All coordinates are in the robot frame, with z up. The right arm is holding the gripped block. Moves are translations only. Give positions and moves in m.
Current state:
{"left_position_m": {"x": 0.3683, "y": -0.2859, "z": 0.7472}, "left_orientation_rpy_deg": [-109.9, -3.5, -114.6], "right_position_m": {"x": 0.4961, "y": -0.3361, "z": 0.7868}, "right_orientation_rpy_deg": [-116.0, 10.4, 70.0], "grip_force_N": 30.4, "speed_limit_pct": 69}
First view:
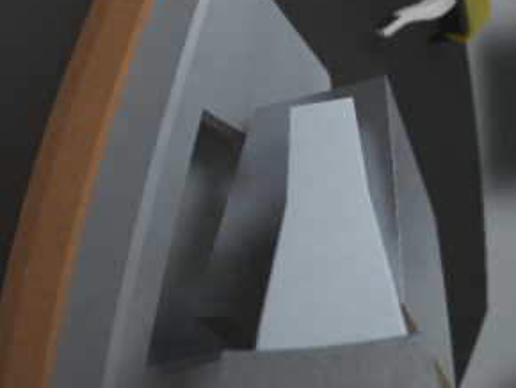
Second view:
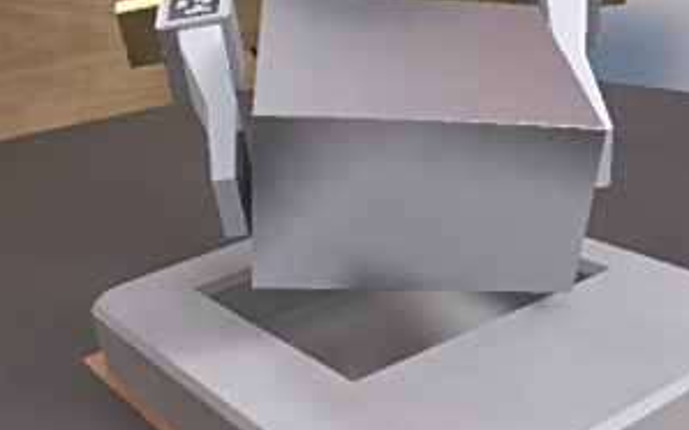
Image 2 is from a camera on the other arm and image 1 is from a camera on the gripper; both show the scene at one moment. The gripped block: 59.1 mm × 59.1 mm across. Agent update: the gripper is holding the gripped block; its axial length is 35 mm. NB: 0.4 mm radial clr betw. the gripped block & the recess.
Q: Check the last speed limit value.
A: 69%
